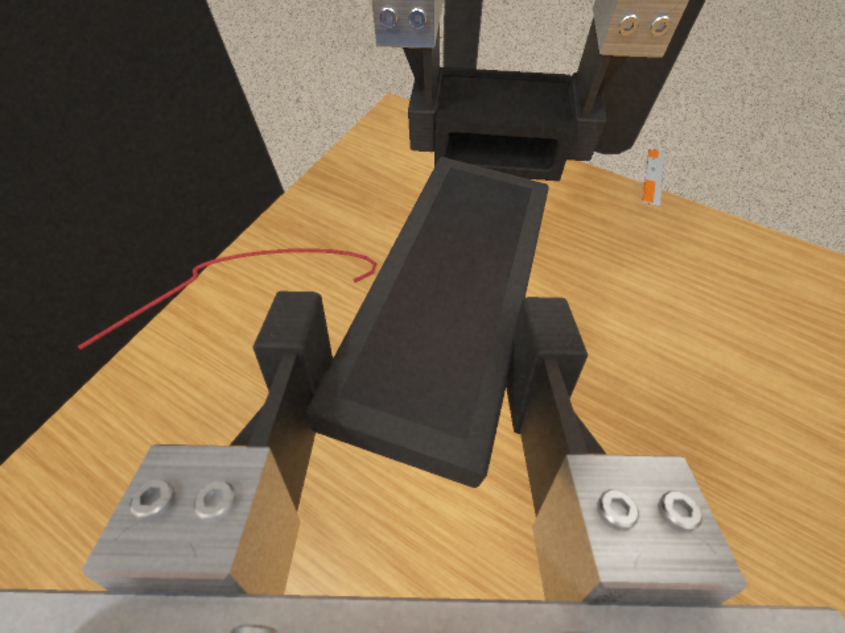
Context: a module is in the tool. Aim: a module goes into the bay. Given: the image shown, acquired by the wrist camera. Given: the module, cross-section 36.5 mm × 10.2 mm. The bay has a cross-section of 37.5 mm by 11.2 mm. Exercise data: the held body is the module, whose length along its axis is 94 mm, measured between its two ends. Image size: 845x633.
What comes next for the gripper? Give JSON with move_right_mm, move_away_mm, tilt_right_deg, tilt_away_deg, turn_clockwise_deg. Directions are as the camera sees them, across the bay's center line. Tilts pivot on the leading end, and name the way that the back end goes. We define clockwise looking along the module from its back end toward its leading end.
{"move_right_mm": 3.0, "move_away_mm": -2.1, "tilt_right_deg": 11, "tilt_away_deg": 2, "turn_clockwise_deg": -5}
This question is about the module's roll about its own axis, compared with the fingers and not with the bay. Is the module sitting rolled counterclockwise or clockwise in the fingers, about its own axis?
Clockwise
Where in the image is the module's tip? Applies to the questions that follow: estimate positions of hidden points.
[490, 183]
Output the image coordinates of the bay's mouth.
[500, 152]
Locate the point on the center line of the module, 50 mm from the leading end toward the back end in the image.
[450, 291]
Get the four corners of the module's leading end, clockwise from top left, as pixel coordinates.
[440, 156], [548, 184], [539, 208], [437, 181]
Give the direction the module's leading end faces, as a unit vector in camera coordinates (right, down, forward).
[0.30, -0.75, 0.59]
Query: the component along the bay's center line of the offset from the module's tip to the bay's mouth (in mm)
14.6 mm
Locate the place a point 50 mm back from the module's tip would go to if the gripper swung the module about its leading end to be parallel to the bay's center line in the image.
[486, 299]
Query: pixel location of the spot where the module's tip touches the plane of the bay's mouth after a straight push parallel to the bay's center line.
[491, 158]
